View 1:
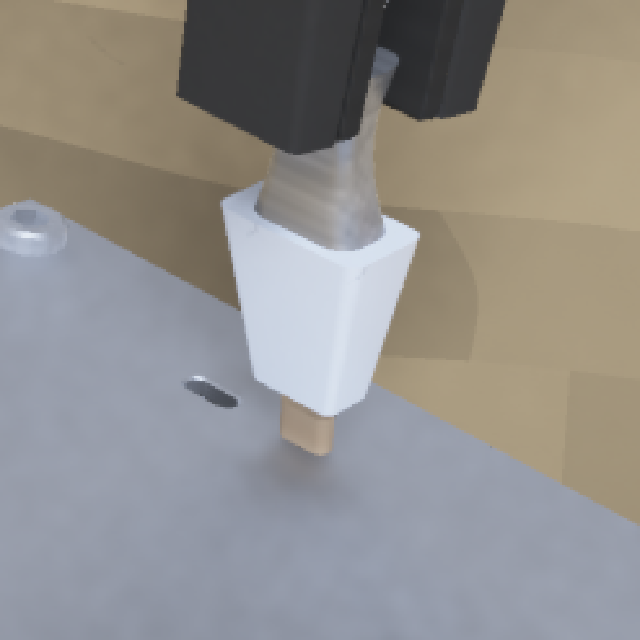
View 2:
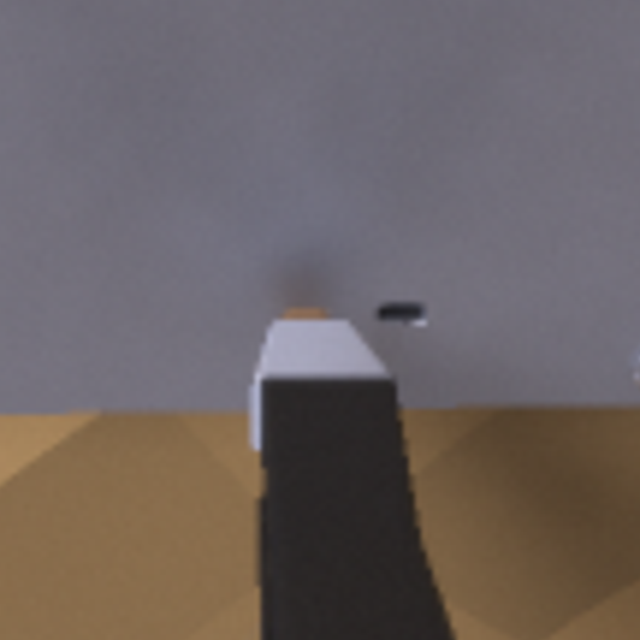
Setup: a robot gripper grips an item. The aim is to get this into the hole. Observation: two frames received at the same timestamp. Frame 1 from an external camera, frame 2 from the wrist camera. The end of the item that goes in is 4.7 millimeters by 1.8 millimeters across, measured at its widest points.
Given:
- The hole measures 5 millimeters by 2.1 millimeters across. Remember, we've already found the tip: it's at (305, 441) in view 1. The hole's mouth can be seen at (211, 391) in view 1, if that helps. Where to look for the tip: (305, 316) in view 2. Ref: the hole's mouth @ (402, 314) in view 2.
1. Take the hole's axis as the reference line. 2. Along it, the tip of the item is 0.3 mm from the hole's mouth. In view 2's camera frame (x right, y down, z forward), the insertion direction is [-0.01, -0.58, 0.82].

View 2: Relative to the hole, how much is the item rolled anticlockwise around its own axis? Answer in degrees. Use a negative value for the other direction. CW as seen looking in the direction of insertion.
0

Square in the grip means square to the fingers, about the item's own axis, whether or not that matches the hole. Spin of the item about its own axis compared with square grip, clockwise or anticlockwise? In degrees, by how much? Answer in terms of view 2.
0°

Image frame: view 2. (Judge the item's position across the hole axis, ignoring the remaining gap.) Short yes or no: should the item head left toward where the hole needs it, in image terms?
No

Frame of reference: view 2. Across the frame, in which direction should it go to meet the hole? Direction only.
right

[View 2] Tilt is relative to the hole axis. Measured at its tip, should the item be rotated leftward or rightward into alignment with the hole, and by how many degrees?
Rightward, 2°

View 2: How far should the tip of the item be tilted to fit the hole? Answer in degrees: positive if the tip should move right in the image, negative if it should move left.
+2°

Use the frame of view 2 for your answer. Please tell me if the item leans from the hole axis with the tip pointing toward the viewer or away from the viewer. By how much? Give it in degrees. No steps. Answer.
Away, 5°

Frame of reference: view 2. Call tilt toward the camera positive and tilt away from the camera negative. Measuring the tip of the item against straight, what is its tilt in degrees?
-5°
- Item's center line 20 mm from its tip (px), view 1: (320, 205)
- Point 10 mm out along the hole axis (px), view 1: (226, 275)
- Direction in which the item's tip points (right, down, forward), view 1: [-0.05, 0.81, 0.59]
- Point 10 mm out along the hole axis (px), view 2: (413, 372)
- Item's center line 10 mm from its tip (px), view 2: (314, 366)
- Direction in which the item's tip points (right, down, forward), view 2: [-0.03, -0.50, 0.87]
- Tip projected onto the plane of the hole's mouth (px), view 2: (305, 315)
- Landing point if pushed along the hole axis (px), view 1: (305, 444)
